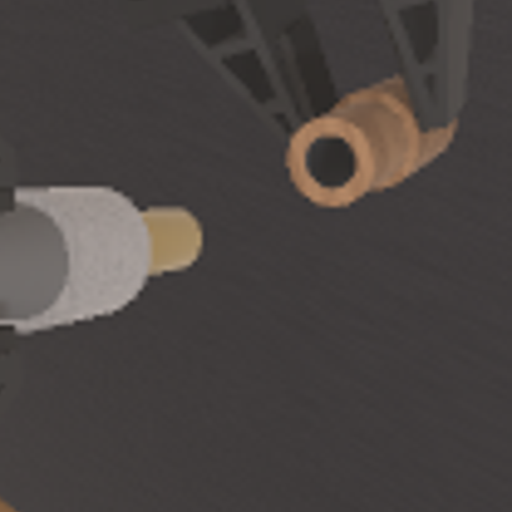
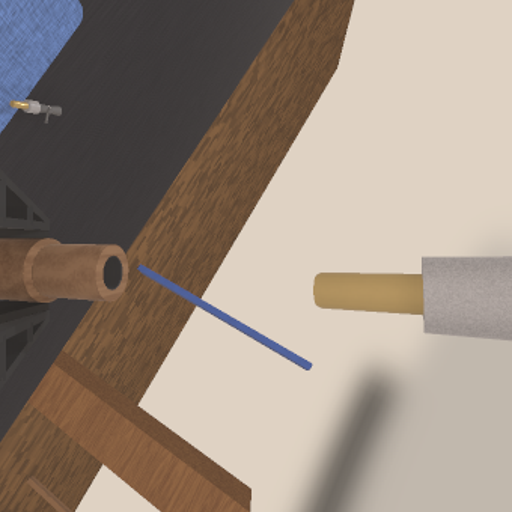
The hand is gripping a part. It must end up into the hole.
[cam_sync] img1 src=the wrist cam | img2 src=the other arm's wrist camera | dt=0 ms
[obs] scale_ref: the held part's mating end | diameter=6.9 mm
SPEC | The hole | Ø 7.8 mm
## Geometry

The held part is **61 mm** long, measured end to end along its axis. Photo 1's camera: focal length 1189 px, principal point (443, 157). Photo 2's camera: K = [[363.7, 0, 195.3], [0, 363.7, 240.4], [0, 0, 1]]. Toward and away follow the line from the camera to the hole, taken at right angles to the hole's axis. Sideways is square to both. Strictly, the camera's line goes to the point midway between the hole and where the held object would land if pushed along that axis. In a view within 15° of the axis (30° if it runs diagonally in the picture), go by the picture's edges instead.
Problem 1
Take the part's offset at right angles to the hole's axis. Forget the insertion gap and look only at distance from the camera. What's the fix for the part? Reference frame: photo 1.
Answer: Move it toward the camera.

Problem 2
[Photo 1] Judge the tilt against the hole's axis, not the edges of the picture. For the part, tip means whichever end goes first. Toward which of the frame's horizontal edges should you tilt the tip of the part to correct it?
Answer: Toward the top edge

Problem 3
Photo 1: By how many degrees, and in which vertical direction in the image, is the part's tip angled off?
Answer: 9° down
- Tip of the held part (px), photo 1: (177, 238)
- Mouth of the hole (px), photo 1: (330, 161)
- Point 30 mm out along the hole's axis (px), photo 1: (249, 204)
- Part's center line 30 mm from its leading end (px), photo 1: (15, 261)
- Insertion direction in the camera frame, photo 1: [0.25, -0.18, 0.95]
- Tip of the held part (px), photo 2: (317, 290)
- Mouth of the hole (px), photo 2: (113, 272)
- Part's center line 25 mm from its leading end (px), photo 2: (480, 296)
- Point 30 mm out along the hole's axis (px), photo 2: (235, 277)
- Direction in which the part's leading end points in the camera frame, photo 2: [-0.86, 0.03, 0.52]
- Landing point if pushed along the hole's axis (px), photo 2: (113, 280)
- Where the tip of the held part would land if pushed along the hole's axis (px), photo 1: (319, 163)

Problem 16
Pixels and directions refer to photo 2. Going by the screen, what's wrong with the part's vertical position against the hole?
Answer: It's low

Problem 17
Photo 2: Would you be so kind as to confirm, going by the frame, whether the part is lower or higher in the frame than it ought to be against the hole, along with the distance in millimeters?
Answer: Lower, 1.8 mm
